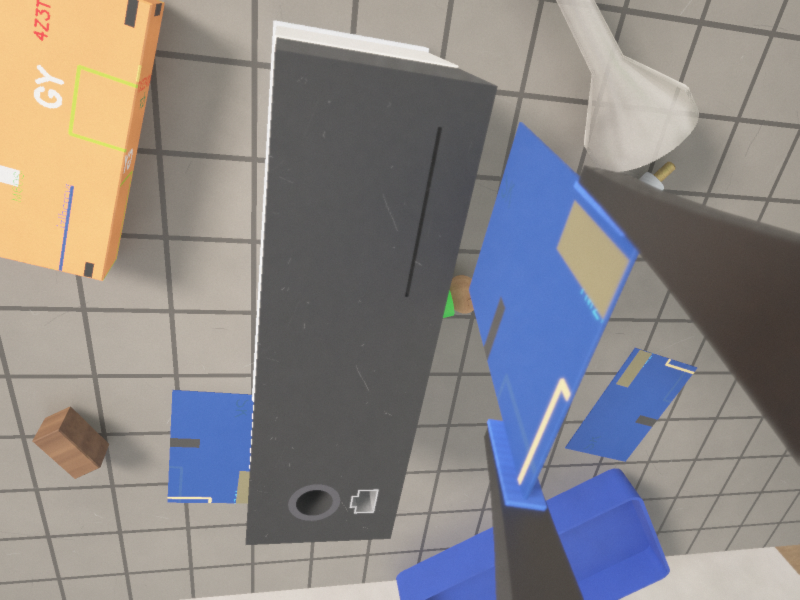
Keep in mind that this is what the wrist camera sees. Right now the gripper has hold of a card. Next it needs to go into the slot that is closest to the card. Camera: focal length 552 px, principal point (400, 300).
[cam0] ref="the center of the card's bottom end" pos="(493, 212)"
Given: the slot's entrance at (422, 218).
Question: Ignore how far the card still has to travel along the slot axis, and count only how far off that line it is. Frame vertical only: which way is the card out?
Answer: Toward the top
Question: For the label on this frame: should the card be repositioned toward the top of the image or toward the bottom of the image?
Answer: Bottom
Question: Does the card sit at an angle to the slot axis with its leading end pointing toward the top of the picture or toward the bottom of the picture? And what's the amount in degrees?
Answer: down, 1°
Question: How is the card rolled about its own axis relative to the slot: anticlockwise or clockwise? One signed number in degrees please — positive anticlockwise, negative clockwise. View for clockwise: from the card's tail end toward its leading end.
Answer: -2
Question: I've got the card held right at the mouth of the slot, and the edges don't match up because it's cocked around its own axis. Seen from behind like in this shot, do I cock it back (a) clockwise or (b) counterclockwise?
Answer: b
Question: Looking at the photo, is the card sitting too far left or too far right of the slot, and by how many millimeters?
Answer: Too far right, 21.4 mm
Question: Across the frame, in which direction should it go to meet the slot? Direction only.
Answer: left
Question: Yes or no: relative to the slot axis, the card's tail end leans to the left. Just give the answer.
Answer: yes
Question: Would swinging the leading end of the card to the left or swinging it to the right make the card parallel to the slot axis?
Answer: left
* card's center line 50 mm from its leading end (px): (529, 287)
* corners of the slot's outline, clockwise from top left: (437, 130), (441, 131), (409, 294), (405, 293)
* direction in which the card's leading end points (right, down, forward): [-0.01, -0.48, 0.88]
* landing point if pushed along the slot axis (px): (490, 208)
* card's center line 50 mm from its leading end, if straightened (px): (565, 289)
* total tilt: 10°
